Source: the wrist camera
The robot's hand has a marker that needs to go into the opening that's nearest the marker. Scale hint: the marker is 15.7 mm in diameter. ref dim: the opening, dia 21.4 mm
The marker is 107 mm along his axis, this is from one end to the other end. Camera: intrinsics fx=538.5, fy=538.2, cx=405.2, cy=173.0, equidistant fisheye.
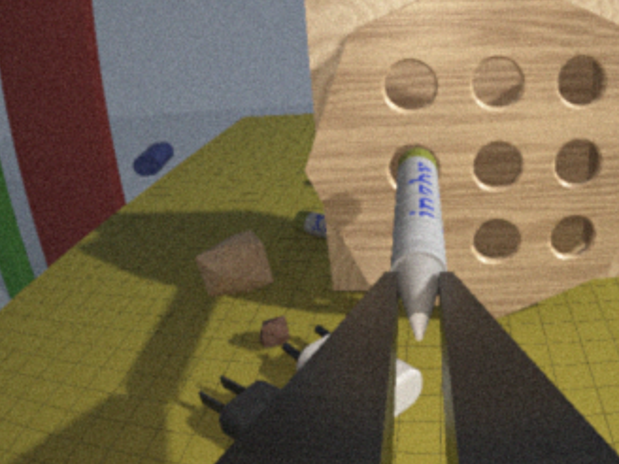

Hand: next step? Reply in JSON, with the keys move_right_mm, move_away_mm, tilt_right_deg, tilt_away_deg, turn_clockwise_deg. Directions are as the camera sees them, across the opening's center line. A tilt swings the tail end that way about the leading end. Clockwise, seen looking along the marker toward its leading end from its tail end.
{"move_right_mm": -1.5, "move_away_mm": 6.2, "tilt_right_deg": 0, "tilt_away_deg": -3, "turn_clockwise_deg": 0}
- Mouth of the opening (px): (413, 170)
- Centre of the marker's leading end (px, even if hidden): (417, 165)
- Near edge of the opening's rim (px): (413, 146)
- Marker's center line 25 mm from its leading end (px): (417, 190)
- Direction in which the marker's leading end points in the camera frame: [0.01, -0.38, 0.92]
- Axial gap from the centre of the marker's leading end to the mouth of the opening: 11.9 mm
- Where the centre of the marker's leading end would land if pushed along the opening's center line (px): (417, 156)
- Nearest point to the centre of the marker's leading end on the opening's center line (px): (413, 179)
